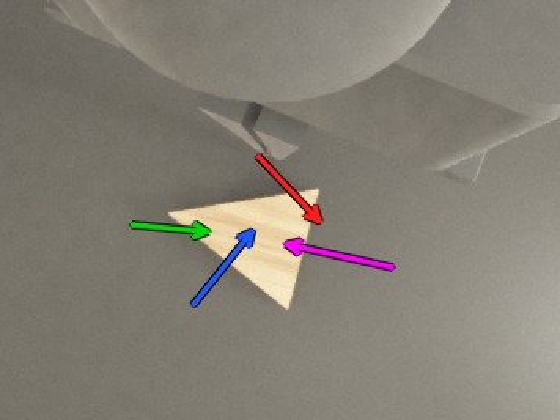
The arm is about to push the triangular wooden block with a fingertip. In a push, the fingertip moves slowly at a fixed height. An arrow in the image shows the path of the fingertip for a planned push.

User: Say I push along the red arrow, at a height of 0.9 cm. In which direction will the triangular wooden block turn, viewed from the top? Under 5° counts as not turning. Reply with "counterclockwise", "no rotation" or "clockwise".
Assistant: clockwise
